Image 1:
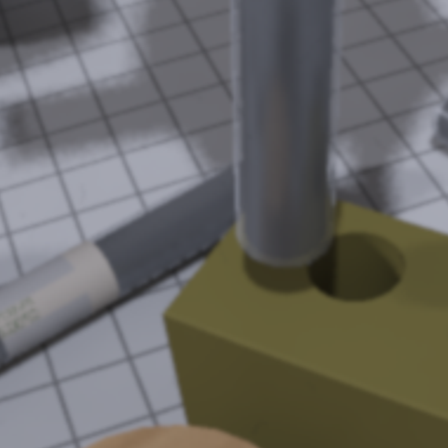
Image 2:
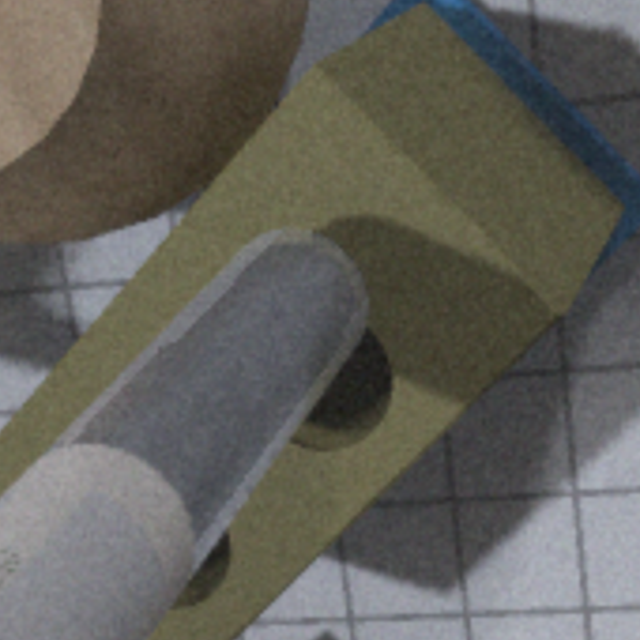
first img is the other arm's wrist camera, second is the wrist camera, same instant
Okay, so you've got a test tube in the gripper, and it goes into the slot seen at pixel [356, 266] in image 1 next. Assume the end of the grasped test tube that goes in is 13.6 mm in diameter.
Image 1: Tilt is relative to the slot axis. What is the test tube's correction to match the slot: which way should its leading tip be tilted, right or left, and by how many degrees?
Right, 4.5 degrees

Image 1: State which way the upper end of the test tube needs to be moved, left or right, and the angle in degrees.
Left, 4.5 degrees

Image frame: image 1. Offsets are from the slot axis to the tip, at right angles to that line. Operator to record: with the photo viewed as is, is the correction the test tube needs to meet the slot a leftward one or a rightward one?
Rightward

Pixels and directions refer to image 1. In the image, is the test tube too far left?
Yes

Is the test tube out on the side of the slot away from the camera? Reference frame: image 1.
No

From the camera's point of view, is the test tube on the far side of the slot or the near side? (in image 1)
The near side

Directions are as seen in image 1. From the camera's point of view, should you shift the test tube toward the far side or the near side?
The far side
